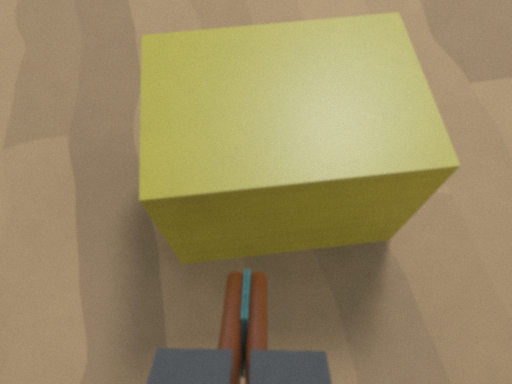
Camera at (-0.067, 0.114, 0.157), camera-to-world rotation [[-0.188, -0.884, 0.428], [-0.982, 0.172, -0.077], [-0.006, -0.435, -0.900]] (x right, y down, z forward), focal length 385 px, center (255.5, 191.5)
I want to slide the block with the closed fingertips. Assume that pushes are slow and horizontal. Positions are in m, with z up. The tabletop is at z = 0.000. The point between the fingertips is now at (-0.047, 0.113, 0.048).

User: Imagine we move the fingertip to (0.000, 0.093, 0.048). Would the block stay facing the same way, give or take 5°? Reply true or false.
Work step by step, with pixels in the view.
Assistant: The push goes from (247, 296) to (281, 145).
In the view, it goes mostly up.
The center of mass is at (280, 149). Projected to the push's height, it's at (283, 124).
The push's line passes through the center of mass.
Pushing up, through the center of mass, slides it with almost no turn.
Answer: true

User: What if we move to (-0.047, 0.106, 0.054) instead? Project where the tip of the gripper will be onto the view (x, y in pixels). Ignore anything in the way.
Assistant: (270, 288)

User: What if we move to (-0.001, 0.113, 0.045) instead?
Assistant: (223, 163)

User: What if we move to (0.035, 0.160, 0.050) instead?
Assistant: (73, 92)

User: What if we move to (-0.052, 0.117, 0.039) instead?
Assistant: (235, 323)

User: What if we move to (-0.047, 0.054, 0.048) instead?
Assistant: (445, 258)

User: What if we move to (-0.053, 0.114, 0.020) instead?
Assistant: (248, 333)

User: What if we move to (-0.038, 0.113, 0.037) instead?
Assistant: (243, 275)
